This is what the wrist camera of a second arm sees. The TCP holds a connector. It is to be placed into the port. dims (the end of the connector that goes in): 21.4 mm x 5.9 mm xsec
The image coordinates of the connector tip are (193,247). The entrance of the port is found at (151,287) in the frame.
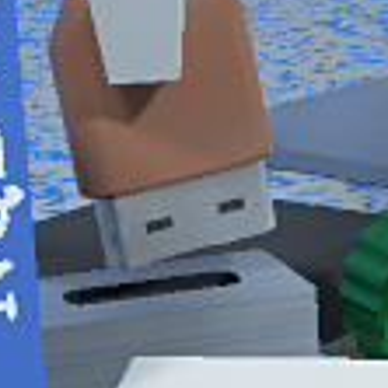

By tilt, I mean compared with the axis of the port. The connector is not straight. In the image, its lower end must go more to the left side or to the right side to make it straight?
left

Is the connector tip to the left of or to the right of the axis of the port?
right

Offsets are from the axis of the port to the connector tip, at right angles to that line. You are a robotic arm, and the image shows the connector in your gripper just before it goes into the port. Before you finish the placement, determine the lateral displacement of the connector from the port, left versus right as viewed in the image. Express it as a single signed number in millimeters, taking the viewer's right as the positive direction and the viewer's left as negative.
+5 mm

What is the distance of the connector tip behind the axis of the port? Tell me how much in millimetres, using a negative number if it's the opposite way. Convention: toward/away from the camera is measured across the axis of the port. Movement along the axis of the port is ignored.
2

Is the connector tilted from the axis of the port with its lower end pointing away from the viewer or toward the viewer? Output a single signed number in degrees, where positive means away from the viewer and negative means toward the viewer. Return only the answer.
-6

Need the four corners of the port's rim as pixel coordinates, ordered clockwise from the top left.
(57,292), (229,268), (247,282), (70,307)

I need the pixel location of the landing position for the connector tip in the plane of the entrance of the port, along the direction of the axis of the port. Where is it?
(195,281)
